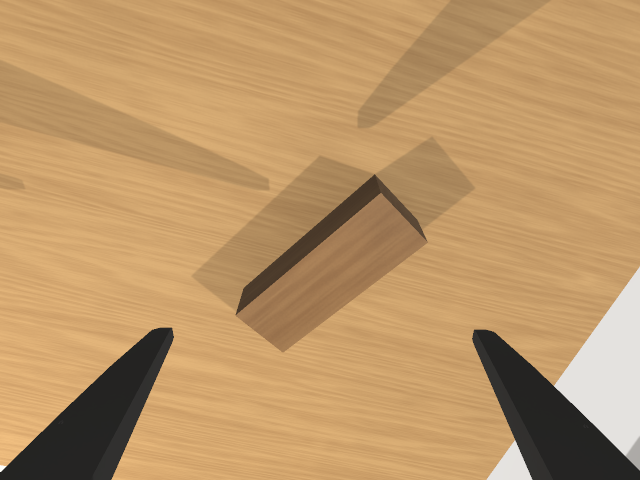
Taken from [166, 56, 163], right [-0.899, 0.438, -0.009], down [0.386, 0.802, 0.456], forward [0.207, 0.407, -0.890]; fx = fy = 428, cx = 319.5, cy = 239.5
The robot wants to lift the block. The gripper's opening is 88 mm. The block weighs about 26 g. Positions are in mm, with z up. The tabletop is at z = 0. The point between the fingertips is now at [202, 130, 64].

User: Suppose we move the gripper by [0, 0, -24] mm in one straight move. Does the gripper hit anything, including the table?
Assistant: No.

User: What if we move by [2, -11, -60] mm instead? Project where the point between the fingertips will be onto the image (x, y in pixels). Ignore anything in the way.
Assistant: [306, 220]

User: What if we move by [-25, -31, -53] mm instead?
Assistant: [348, 153]
